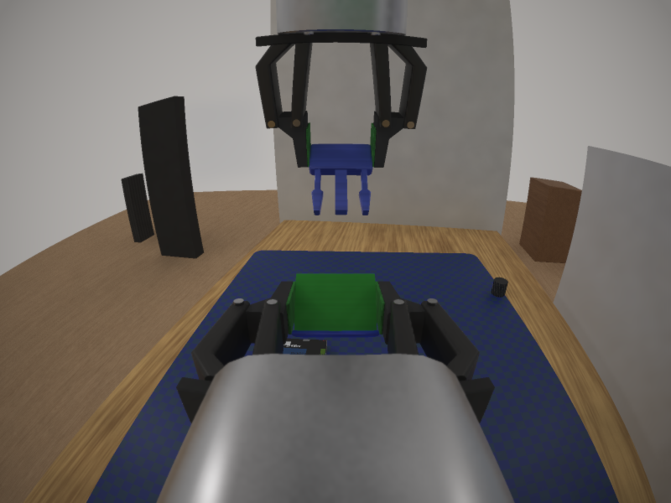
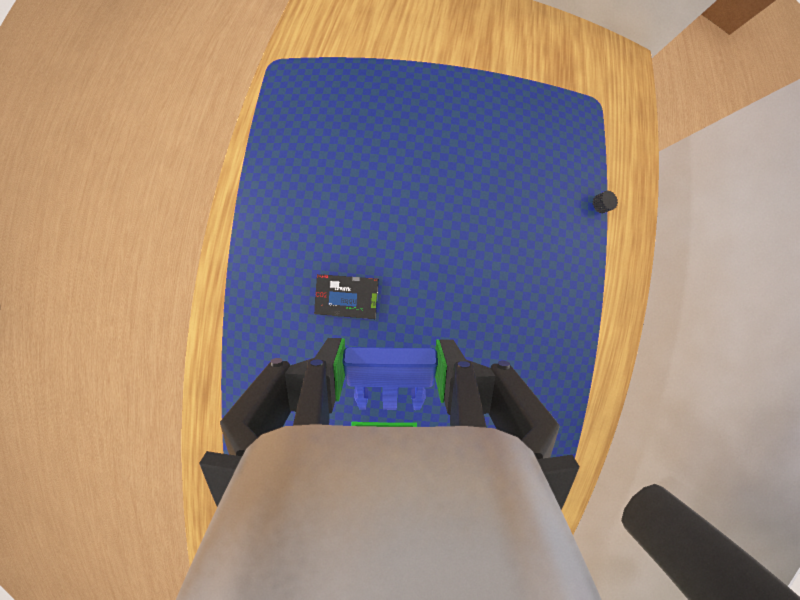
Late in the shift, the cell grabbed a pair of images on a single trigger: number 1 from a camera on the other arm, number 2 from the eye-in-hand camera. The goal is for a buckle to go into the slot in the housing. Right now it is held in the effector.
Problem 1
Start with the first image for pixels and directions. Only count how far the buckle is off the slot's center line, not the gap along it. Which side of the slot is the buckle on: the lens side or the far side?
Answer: the far side

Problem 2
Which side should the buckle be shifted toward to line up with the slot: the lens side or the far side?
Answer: the lens side

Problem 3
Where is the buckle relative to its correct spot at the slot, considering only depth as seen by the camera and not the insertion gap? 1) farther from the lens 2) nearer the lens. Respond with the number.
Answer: 1

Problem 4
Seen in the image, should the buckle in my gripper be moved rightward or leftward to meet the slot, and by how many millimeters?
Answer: Leftward, 3.4 mm
